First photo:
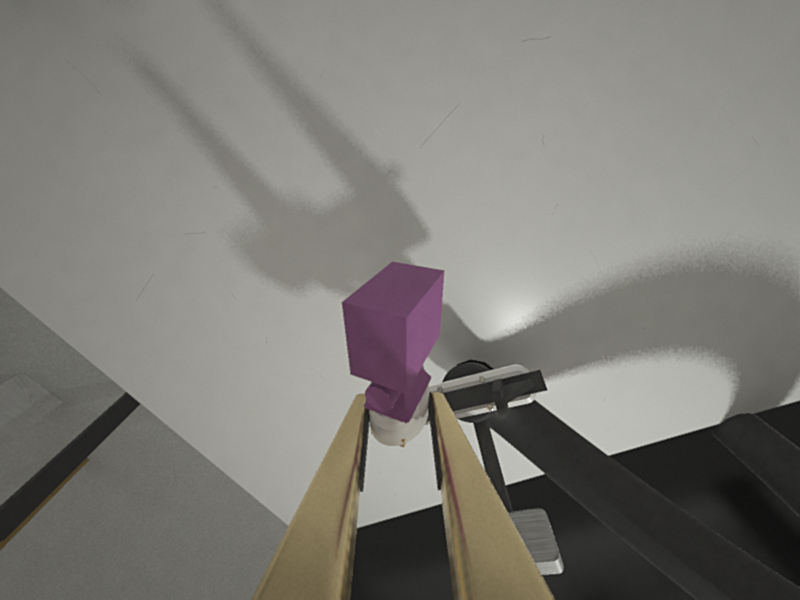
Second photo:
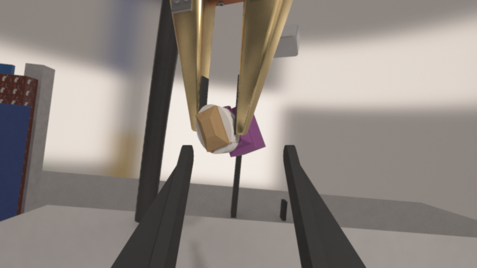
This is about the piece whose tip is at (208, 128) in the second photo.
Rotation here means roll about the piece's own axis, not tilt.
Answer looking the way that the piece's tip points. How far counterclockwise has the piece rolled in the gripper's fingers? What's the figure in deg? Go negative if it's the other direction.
-25
